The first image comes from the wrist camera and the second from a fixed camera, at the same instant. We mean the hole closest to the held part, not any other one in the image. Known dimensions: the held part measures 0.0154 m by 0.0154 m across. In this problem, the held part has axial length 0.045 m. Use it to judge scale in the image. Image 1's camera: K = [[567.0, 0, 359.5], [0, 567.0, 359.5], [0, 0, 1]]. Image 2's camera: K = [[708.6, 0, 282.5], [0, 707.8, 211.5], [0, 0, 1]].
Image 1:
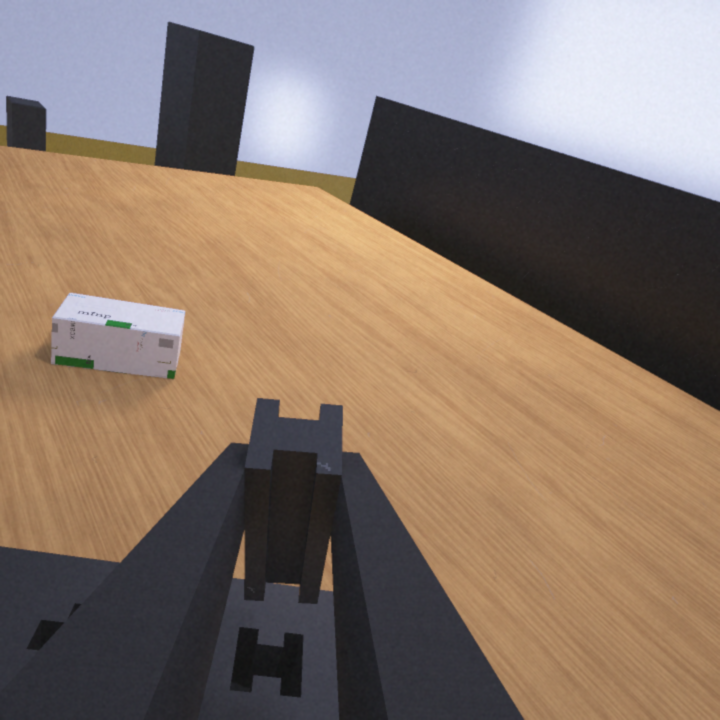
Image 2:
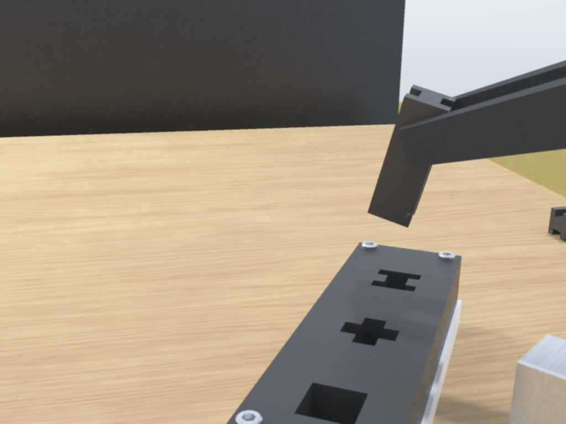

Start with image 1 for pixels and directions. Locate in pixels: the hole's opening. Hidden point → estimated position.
(268,660)
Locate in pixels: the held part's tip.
(284,567)
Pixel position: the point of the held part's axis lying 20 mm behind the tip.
(289,517)
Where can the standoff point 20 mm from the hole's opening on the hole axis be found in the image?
(285,603)
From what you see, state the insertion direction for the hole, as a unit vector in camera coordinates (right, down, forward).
[-0.25, 0.87, 0.43]
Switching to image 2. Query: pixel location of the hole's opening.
(396,280)
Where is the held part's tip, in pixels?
(392,211)
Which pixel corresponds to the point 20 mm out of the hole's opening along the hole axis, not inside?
(399,230)
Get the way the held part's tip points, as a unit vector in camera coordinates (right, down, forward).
[-0.21, 0.85, 0.49]
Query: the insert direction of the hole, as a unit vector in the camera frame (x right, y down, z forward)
[-0.01, 0.95, 0.31]
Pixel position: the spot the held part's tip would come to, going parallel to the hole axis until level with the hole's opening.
(387,280)
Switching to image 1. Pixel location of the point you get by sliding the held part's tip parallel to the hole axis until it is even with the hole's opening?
(262,648)
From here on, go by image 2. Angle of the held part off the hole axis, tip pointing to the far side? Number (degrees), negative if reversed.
10
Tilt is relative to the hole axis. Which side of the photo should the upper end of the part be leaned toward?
The left.
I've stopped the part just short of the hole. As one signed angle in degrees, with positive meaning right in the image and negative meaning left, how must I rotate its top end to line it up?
-13°
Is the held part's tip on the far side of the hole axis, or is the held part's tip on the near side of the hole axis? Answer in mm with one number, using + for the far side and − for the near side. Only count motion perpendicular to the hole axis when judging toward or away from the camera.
-1.3
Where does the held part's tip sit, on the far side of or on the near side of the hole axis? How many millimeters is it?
1.3 mm to the near side
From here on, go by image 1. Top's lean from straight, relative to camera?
16° toward the camera.
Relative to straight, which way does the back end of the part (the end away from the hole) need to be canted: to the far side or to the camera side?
Far side
